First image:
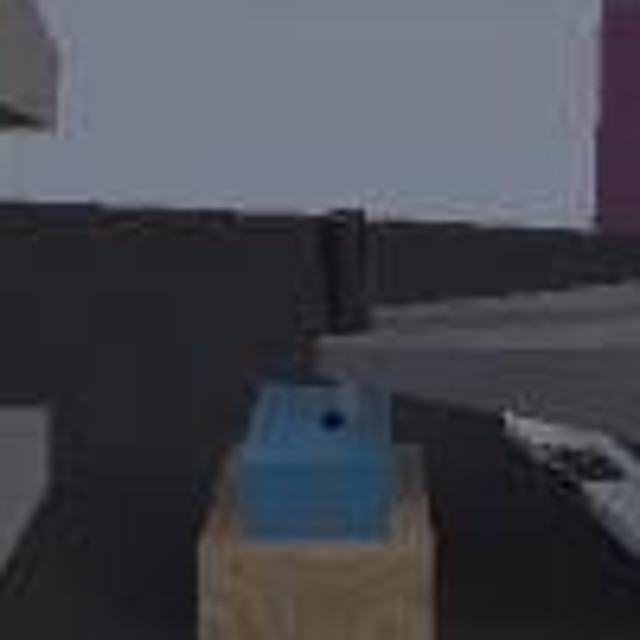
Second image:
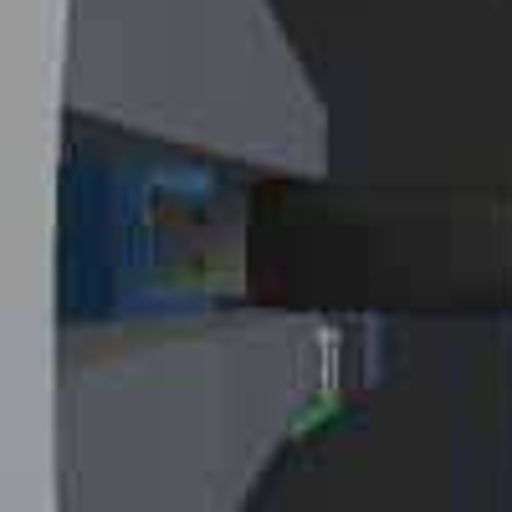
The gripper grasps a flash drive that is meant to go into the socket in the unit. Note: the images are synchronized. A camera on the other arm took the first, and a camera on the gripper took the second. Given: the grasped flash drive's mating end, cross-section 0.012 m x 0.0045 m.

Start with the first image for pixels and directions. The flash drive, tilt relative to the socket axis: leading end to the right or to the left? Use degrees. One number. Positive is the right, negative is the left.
5

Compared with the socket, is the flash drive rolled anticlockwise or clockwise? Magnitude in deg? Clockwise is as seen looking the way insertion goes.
Hard to tell from this view: somewhere between 15 degrees clockwise and 13 degrees anticlockwise. I'd look again from closer, or from another side.

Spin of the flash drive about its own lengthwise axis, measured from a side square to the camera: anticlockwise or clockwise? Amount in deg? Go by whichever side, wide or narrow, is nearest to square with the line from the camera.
Can't tell exactly from this view: somewhere between 16 degrees clockwise and 39 degrees anticlockwise. A closer look or another angle would help.

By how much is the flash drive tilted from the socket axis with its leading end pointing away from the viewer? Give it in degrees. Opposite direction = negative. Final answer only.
0

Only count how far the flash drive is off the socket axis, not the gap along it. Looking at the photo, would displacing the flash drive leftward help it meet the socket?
Yes

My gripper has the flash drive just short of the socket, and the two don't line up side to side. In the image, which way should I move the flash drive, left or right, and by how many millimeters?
Left, 5 mm
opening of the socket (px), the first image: [332, 421]
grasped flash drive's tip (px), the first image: [357, 410]
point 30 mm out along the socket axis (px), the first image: [333, 289]
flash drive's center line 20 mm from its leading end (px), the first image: [350, 322]
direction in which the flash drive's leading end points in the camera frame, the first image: [0.07, 0.97, 0.24]
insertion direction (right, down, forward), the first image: [-0.01, 0.97, 0.24]
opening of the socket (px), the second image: [158, 237]
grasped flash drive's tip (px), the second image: [160, 242]
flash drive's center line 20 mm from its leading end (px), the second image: [322, 245]
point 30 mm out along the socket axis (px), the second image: [392, 243]
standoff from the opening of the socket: 3 mm
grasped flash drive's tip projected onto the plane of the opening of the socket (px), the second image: [140, 242]
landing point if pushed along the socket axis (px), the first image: [357, 421]
